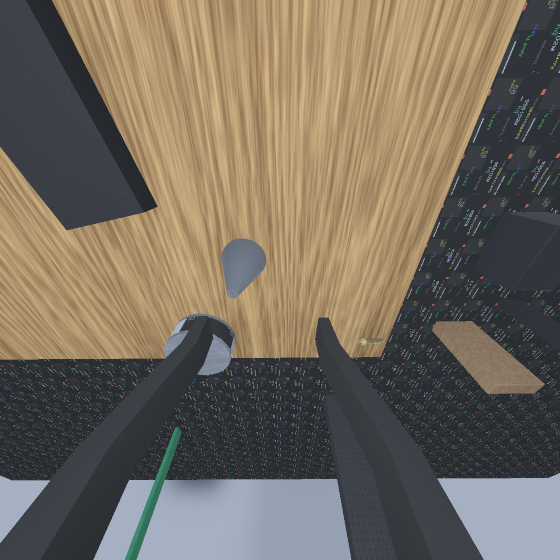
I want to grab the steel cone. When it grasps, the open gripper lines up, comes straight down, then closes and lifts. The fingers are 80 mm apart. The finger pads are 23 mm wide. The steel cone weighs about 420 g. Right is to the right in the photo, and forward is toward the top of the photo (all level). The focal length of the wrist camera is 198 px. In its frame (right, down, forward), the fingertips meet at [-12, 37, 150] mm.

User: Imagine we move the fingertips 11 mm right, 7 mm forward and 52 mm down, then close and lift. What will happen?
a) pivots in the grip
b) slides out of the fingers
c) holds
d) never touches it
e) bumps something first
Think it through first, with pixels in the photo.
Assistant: Open fingertips: [237, 282] and [320, 283]
Their height above the table: 44 mm
Way in: a finger hits the steel cone at [229, 297].
Answer: e

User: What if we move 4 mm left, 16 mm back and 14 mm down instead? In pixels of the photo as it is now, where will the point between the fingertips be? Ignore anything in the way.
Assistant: [261, 329]
